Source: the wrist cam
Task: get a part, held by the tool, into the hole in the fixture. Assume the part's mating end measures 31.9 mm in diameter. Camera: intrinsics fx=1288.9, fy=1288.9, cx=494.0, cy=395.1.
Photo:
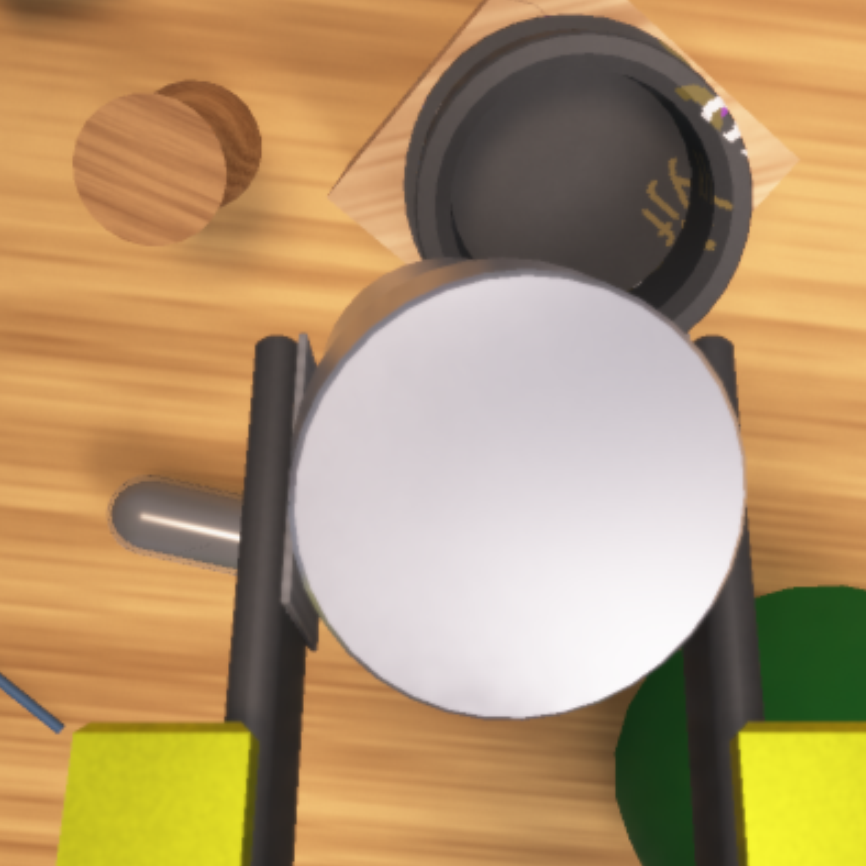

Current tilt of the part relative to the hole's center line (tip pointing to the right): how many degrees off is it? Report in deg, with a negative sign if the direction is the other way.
-6
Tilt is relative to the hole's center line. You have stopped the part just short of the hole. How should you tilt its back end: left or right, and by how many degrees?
Left, 6°
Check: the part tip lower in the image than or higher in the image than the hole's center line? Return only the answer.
lower
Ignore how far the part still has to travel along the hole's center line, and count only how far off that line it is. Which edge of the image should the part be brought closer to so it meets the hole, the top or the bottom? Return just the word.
top
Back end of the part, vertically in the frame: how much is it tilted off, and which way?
6°, up
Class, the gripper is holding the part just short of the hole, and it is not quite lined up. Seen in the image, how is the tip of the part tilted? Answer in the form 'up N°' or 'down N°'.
down 6°
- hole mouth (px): [584, 207]
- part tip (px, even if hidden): [446, 383]
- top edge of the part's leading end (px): [443, 272]
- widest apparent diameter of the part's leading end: 222 px
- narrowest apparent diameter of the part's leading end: 216 px
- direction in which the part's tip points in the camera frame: [-0.15, -0.18, 0.97]
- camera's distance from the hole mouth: 17.0 cm
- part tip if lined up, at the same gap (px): [594, 221]
